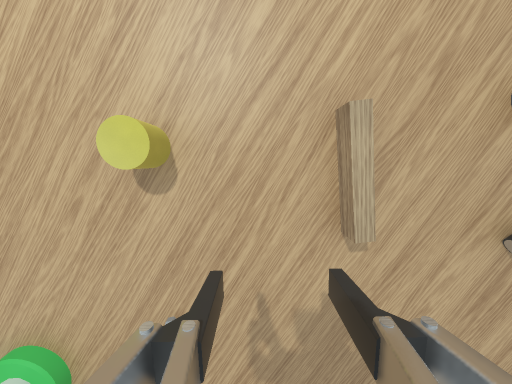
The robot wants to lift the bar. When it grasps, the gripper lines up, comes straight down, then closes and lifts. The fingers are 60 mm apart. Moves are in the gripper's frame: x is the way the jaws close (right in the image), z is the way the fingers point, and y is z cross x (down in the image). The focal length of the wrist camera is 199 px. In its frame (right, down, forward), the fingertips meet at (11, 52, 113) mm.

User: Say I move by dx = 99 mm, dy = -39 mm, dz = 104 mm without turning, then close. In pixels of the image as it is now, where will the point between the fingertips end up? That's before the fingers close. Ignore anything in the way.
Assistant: (359, 188)

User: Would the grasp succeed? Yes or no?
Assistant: Yes
